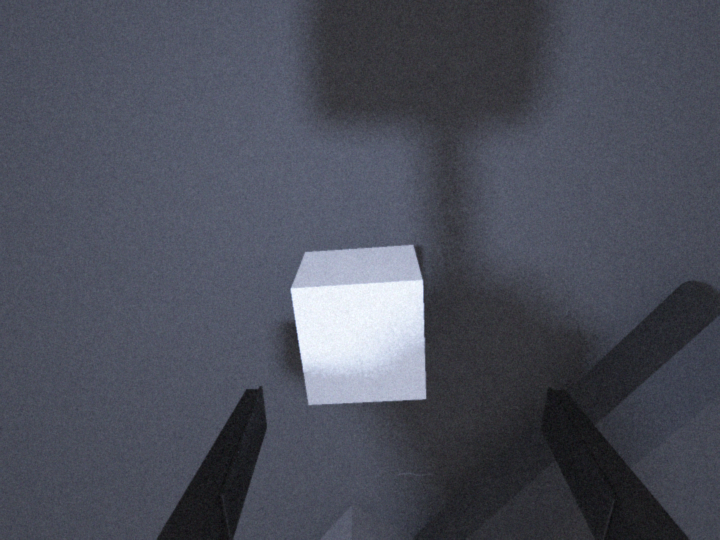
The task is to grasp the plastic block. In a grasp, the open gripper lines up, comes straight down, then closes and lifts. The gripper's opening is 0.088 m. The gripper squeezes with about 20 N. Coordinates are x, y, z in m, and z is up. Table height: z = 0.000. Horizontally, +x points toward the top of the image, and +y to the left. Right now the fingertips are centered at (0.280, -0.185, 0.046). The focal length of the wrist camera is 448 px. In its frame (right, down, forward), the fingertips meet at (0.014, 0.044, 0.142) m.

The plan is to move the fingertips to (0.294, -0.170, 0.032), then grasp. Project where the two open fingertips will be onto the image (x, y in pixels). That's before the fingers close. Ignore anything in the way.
(224, 345) and (489, 345)

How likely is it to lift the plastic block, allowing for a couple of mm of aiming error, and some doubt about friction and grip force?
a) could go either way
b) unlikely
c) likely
a
